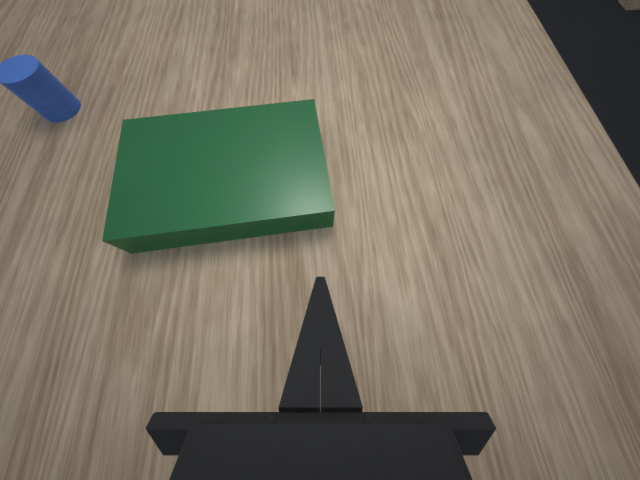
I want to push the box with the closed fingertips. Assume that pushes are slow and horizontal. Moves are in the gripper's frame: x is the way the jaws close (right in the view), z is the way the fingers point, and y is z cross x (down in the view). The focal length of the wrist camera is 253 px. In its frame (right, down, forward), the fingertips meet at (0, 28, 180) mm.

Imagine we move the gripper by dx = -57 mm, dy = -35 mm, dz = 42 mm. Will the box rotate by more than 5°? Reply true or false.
false
